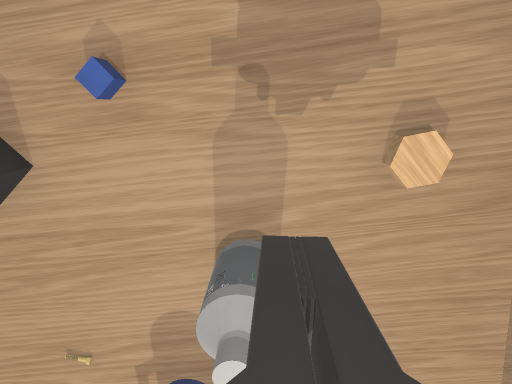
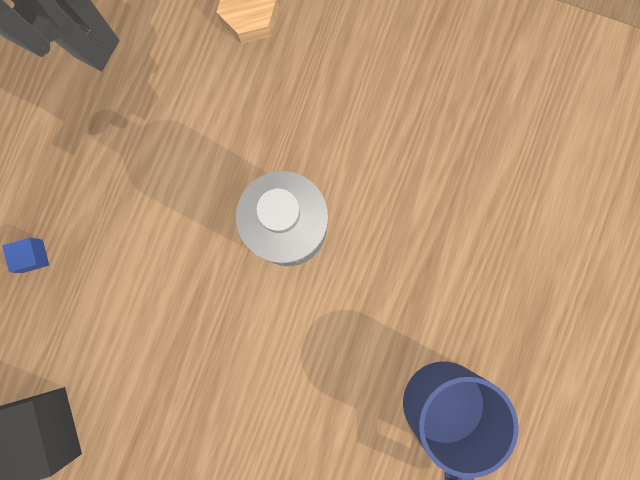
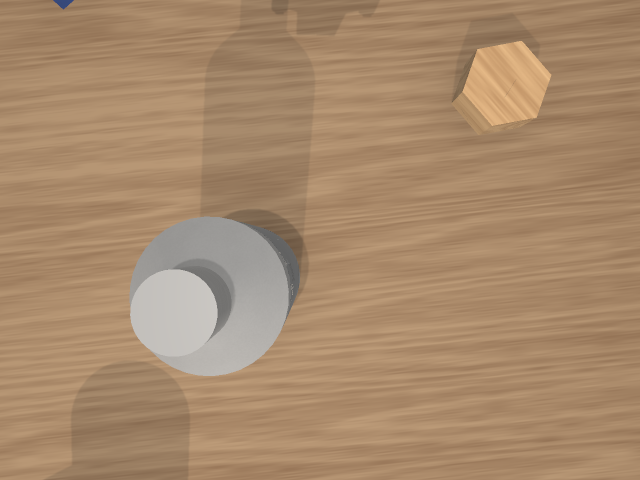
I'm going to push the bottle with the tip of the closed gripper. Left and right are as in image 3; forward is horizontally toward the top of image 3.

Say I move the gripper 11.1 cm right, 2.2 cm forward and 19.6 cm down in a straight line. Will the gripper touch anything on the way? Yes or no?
Yes
